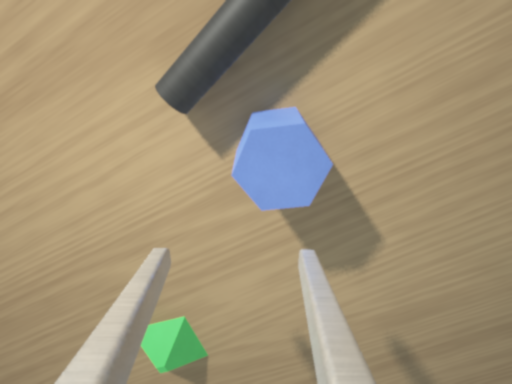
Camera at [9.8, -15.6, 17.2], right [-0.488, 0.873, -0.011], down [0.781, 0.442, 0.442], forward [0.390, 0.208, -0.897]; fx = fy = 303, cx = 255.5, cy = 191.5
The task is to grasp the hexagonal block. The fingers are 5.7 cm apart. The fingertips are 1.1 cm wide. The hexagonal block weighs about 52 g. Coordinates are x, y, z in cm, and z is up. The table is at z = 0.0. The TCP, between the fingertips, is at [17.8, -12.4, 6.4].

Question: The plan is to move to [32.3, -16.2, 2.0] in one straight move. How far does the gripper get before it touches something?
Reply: All the way
